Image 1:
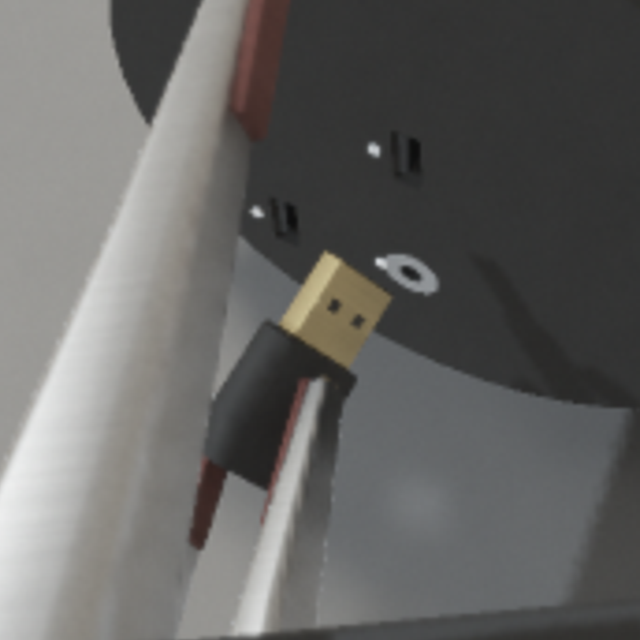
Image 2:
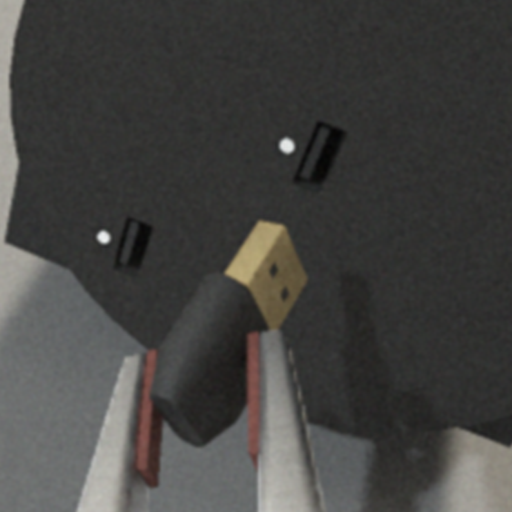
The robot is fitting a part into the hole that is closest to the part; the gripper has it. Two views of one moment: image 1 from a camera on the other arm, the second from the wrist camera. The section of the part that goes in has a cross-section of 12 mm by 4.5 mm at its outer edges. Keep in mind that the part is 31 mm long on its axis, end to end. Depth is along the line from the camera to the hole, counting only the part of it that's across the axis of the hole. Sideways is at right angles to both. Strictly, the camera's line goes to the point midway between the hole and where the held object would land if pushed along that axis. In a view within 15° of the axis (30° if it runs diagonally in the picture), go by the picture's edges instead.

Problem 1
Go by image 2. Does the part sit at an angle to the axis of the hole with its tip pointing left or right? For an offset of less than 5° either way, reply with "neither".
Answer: right
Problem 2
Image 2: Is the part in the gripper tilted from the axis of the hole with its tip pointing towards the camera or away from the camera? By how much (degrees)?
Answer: towards, 22°
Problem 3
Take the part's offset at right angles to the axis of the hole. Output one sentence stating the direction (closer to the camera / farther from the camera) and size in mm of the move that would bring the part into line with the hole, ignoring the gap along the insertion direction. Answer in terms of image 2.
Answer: Move it 7 mm closer to the camera.
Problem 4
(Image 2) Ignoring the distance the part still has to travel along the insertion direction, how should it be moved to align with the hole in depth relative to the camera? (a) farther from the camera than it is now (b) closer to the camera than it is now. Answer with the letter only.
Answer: b
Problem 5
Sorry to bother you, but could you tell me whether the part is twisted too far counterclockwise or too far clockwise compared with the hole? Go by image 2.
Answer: Counterclockwise
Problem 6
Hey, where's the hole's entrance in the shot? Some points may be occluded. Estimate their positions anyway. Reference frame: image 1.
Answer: (406, 160)
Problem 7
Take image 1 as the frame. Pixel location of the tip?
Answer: (359, 272)
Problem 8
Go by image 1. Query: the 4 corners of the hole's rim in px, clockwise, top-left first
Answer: (390, 129), (420, 141), (422, 190), (392, 179)
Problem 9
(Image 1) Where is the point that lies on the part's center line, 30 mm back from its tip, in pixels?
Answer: (239, 467)
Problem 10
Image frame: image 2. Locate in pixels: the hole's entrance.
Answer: (319, 158)
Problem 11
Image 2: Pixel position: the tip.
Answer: (284, 250)
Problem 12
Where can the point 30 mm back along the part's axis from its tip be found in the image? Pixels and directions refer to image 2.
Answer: (179, 417)
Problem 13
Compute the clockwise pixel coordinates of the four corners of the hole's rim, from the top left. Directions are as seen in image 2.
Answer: (318, 119), (348, 132), (320, 195), (291, 183)
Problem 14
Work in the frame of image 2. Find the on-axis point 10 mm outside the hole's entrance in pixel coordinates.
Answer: (307, 191)
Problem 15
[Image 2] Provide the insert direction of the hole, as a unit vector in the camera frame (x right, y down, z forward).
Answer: [0.23, -0.60, 0.77]
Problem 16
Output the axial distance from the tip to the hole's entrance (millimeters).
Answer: 16 mm
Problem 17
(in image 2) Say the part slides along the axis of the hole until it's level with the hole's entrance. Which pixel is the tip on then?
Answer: (304, 194)
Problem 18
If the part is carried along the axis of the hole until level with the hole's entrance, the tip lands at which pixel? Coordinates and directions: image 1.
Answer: (408, 188)
